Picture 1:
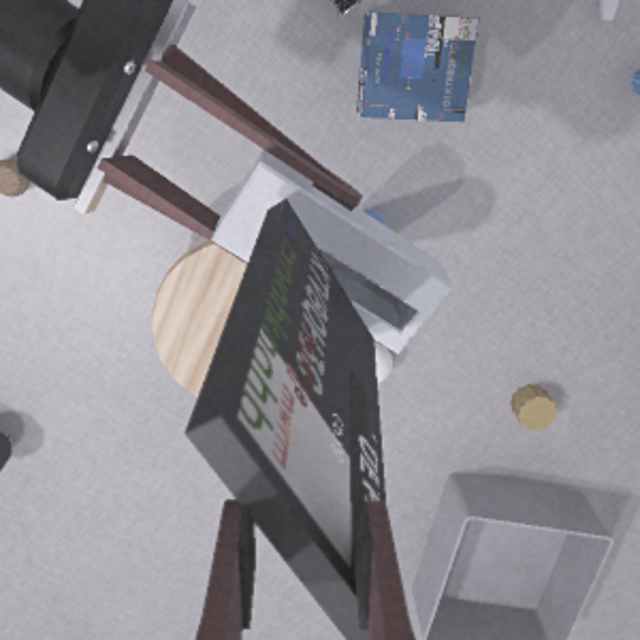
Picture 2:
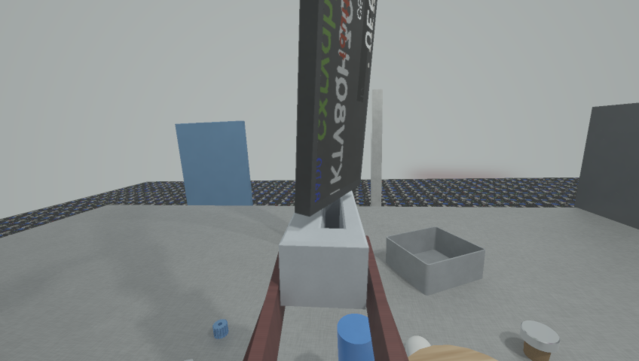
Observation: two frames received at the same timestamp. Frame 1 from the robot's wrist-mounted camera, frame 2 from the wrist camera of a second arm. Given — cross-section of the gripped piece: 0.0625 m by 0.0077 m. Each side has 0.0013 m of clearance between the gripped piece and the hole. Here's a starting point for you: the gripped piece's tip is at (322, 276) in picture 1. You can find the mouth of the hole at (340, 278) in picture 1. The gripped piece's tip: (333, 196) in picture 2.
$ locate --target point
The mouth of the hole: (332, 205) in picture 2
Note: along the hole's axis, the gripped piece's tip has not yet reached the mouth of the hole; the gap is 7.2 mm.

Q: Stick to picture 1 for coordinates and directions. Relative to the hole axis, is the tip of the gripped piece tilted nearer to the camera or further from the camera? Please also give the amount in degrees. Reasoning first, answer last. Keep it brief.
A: If it were straight, the gripped piece would be seen about 21° from end-on
It's seen about 22° from end-on
Its tail end leans 22 - 21 = 1° further from the camera, so its tip points nearer to the camera
=> Nearer, 1°

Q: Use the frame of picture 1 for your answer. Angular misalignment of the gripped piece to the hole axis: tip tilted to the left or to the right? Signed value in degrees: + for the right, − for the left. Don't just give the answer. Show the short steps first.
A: Tip at (322, 276)
50 mm back along its center line: (317, 338)
If it were straight, that would be at (327, 336)
The difference has a component of 10.4 px to the left
At about 3.39 px/mm, that's 10.4 / 3.39 = 3.1 mm
Its tail end leans asin(3.1 / 50) = 4° that way, so its tip points to the right
=> 4

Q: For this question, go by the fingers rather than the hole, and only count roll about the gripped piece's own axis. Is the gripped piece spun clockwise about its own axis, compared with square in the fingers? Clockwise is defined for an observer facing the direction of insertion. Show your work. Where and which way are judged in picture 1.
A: Across its tip, its midline runs from (313, 281) to (332, 271)
Square in the fingers, that would run from (312, 275) to (333, 276)
So it's rolled about 31° anticlockwise
=> No

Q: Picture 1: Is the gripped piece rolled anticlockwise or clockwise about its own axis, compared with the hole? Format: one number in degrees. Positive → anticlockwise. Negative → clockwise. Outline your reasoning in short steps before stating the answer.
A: Across its tip, its midline runs from (313, 281) to (332, 271)
Matched to the hole, that would run from (317, 284) to (329, 267)
So it's rolled about 25° clockwise
=> -25

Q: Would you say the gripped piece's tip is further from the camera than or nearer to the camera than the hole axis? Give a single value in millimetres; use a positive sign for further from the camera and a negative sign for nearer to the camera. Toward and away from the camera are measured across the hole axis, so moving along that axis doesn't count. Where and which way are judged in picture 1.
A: -4.5

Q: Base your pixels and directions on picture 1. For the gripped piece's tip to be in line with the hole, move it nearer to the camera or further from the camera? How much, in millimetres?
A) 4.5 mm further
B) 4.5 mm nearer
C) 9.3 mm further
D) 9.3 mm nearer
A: A

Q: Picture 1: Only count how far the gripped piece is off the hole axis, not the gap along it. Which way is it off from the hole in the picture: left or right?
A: Left

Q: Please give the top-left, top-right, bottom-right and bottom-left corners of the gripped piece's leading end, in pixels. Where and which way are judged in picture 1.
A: (267, 208), (286, 197), (374, 338), (356, 347)

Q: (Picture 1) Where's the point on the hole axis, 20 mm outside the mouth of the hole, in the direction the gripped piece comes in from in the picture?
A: (343, 299)

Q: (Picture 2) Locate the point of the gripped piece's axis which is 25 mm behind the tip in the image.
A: (336, 149)

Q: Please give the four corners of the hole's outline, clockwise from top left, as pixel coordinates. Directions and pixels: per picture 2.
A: (325, 191), (340, 191), (343, 227), (320, 227)

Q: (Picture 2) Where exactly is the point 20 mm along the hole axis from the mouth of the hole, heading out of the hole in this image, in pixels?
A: (333, 170)

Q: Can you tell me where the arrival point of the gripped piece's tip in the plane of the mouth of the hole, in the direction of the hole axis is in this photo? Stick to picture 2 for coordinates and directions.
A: (333, 209)

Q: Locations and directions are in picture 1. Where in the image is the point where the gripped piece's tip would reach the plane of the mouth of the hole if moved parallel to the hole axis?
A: (322, 269)

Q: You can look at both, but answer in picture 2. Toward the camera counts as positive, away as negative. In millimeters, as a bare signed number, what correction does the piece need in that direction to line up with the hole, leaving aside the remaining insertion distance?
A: -7.6
